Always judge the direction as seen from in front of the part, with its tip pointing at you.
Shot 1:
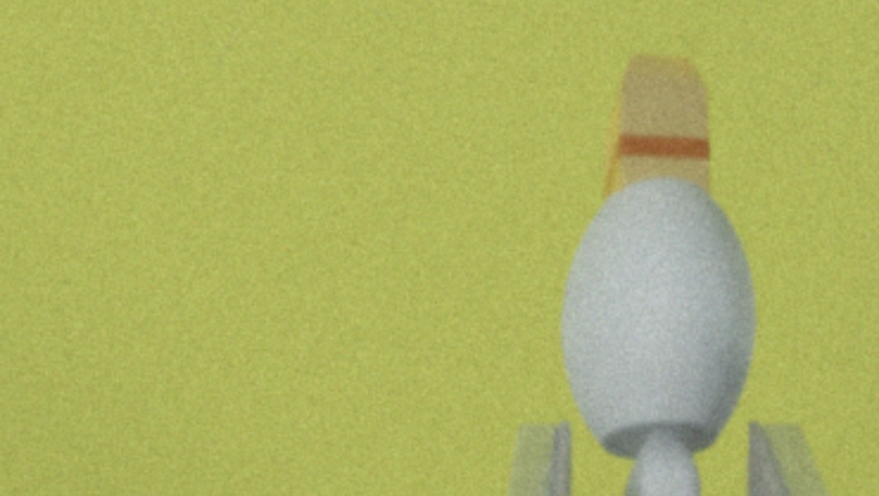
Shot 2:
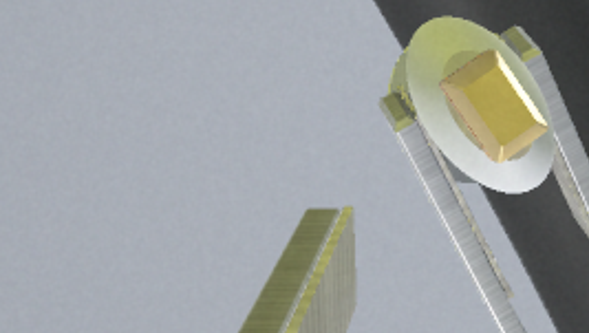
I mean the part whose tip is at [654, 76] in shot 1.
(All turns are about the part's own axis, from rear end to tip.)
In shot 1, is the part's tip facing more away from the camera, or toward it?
away

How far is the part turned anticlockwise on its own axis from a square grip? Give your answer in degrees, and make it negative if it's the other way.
6

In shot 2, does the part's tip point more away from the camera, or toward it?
toward

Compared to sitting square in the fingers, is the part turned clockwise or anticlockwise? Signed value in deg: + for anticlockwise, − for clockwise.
6
